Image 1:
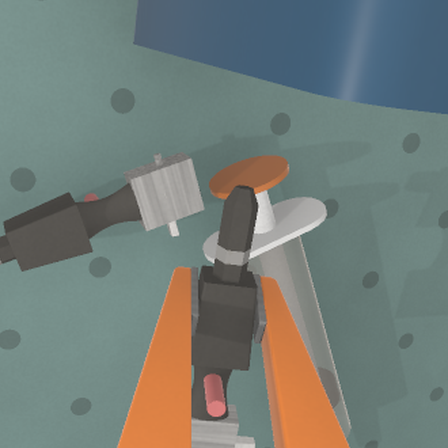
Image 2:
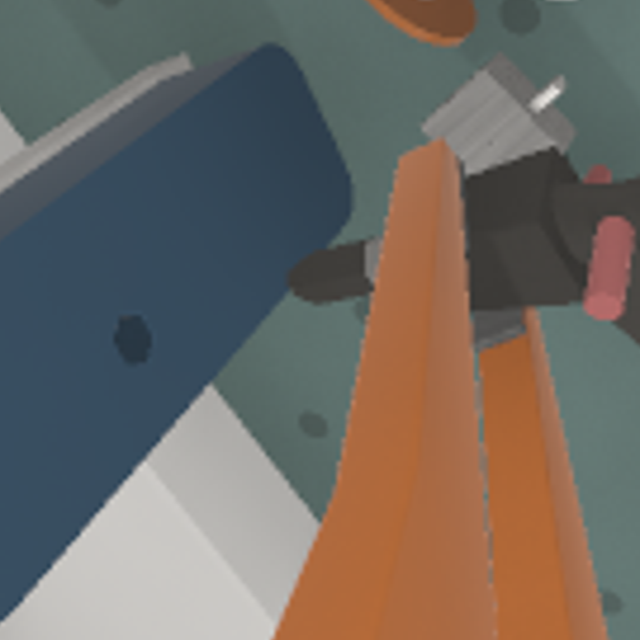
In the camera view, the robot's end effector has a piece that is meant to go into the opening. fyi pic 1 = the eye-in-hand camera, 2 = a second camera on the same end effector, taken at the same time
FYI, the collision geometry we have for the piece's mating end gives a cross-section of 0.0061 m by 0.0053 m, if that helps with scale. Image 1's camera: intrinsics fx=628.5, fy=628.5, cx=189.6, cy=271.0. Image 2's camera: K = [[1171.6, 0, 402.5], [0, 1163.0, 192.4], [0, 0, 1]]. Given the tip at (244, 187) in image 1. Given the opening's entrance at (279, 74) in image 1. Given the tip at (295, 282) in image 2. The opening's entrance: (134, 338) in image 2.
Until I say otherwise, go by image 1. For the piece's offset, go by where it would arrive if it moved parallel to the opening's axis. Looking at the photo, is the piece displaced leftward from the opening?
Yes

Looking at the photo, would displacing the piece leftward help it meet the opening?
No

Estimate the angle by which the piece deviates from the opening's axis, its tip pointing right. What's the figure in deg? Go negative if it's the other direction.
0.0

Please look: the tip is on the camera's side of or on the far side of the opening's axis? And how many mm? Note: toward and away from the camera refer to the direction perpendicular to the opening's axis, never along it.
far side, 5 mm

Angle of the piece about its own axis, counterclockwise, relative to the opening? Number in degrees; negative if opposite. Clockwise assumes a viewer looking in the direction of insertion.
16.6
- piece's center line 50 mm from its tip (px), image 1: (202, 430)
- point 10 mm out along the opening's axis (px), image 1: (267, 140)
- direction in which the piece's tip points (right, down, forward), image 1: [0.14, -0.92, -0.35]
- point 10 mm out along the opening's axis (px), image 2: (202, 325)
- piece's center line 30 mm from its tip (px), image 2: (548, 228)
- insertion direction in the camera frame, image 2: [-0.85, 0.21, 0.49]
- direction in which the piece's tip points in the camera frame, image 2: [-0.85, 0.21, 0.49]
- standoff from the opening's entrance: 19 mm
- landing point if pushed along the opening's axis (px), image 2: (161, 310)
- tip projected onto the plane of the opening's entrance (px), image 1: (264, 70)

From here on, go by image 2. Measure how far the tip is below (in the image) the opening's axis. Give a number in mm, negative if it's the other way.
-3
